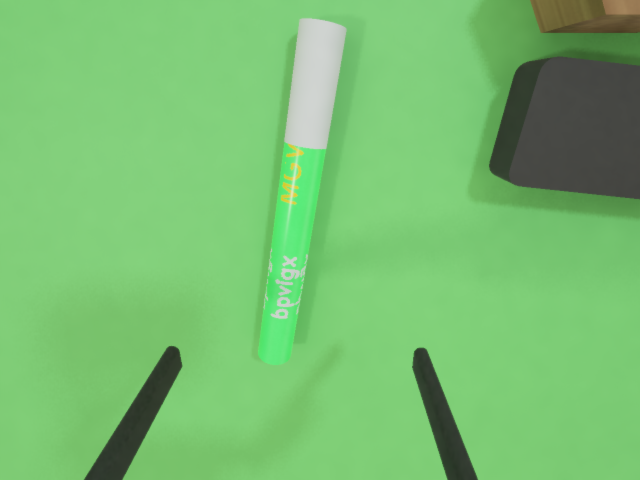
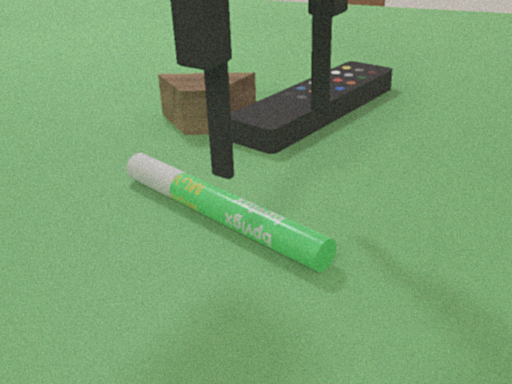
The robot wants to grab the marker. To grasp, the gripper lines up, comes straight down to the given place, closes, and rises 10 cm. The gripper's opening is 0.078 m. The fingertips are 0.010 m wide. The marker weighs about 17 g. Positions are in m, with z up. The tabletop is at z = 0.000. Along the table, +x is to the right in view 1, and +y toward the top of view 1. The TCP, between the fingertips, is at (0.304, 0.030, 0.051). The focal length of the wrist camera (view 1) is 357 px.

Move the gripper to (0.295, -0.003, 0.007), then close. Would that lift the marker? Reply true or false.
true
